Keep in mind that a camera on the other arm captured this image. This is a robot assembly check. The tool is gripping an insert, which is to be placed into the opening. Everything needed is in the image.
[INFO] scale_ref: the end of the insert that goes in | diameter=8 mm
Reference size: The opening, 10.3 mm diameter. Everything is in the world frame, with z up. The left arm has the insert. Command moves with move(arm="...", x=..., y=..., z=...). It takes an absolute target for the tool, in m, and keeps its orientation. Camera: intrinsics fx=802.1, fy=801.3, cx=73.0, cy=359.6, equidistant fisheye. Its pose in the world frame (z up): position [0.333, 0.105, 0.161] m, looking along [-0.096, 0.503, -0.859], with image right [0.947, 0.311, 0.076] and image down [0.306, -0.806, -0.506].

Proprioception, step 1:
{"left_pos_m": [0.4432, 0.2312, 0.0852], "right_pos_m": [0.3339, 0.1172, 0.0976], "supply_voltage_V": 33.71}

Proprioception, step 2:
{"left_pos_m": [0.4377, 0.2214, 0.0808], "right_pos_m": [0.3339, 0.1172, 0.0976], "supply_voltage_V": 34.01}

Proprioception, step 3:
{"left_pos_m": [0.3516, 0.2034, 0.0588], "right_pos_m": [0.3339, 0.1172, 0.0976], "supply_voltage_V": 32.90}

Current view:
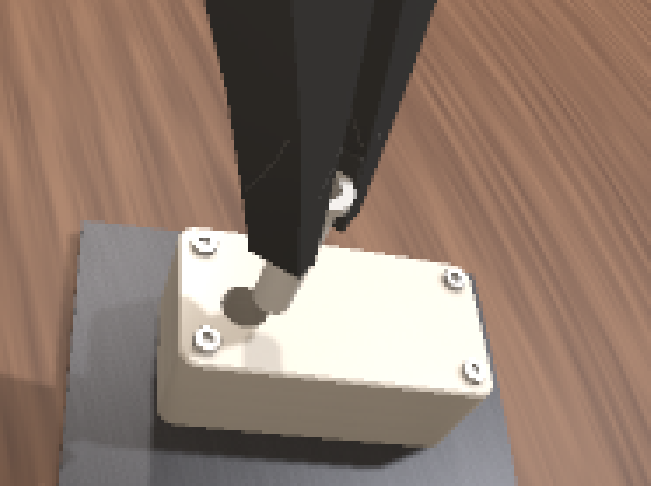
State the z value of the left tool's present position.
0.0588

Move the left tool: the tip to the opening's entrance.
move(arm="left", x=0.3477, y=0.2055, z=0.0506)

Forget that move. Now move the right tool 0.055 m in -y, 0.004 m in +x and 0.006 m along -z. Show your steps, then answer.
Now at [0.3339, 0.1172, 0.0976]
Move by [0.0040, -0.0550, -0.0060]
x: 0.3339 + 0.0040 = 0.3379
y: 0.1172 - 0.0550 = 0.0622
z: 0.0976 - 0.0060 = 0.0916
So: move(arm="right", x=0.3379, y=0.0622, z=0.0916)
